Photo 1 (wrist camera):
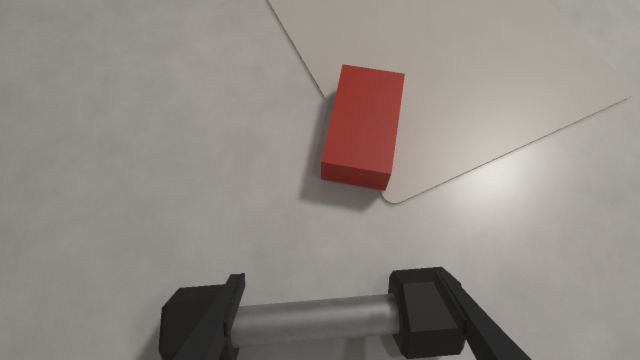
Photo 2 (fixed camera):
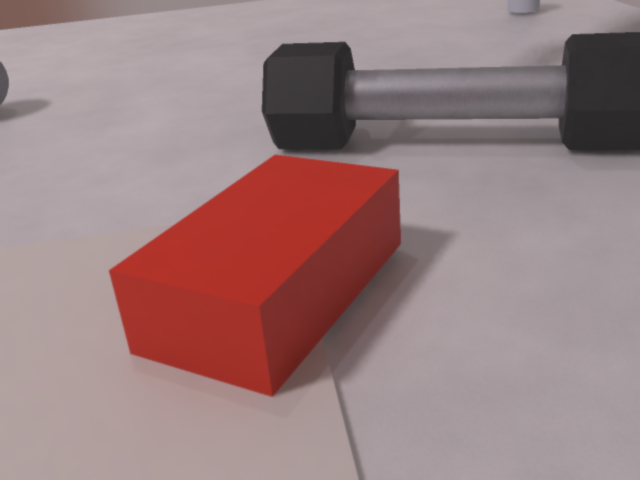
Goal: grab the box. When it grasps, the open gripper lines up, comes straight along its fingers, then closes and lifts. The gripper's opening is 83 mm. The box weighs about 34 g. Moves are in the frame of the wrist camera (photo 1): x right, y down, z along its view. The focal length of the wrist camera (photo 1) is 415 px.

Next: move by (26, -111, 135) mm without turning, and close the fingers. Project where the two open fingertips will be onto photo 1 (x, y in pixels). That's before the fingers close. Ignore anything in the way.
(311, 91) and (419, 90)

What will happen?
The fingers miss it, and close on air.

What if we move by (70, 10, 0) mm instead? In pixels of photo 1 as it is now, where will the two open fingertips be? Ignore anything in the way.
(404, 301) and (593, 299)

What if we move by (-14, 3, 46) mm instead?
(235, 264) and (386, 262)

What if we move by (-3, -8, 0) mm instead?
(238, 260) and (427, 258)

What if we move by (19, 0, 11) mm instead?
(290, 273) and (468, 272)

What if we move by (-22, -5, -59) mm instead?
(133, 309) and (413, 306)

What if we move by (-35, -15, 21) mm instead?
(181, 239) and (351, 238)

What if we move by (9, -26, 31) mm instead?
(273, 215) and (435, 213)
